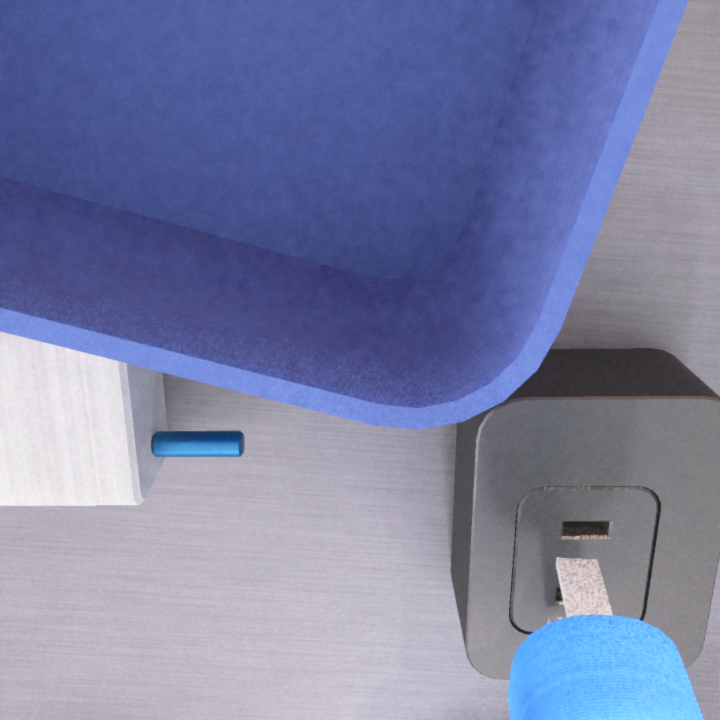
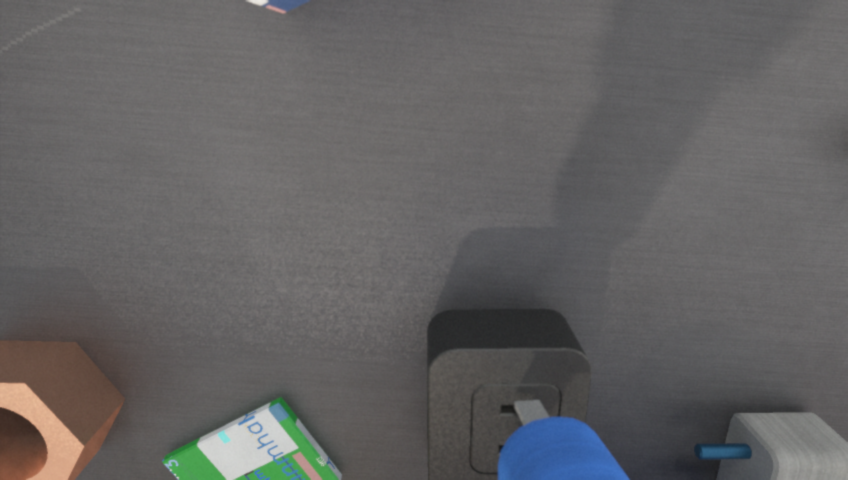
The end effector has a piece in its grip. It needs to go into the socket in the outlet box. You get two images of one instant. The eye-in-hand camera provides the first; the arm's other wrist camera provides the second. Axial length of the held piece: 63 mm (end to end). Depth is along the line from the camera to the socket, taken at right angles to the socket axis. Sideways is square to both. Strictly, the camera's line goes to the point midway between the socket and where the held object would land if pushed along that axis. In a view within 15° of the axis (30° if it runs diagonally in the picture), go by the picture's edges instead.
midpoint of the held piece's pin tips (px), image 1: [571, 590]
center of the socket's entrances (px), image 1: [582, 563]
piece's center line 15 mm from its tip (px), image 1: [588, 665]
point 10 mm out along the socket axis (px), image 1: [601, 602]
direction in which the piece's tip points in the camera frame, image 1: [0.08, -0.45, 0.89]
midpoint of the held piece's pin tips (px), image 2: [525, 425]
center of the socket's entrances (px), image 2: [514, 430]
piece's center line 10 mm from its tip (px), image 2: [537, 449]
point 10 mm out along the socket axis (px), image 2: [521, 458]
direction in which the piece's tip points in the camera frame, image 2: [-0.10, -0.21, 0.97]
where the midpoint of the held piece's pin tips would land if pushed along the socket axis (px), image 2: [523, 419]
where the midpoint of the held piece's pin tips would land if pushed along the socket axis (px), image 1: [567, 581]
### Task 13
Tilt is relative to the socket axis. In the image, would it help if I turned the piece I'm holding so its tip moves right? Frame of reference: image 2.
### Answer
Yes
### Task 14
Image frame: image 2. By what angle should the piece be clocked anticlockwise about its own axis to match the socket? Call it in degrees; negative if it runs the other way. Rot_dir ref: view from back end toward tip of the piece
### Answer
0
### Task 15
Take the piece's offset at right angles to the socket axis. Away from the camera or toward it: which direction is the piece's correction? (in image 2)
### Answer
Away from the camera.
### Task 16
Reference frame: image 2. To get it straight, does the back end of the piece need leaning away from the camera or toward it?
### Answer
Away from the camera
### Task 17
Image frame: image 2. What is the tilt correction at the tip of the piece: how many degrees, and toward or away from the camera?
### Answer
5° toward the camera
